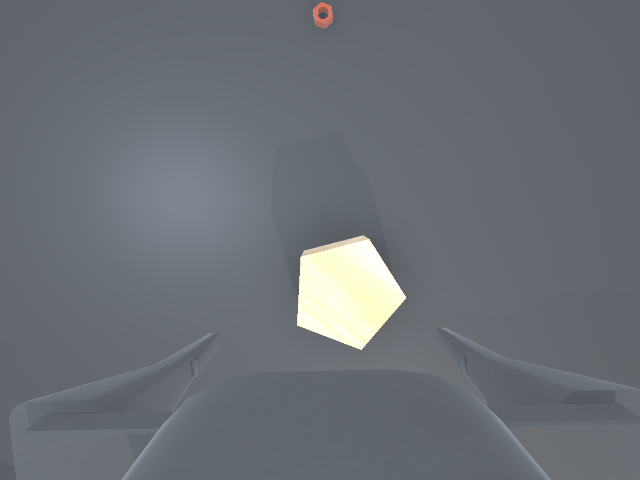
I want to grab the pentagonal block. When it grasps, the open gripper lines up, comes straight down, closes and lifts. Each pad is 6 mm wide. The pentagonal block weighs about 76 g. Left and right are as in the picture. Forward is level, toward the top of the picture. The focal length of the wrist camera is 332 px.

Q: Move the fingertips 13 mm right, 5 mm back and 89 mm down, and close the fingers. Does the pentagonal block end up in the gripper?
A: No
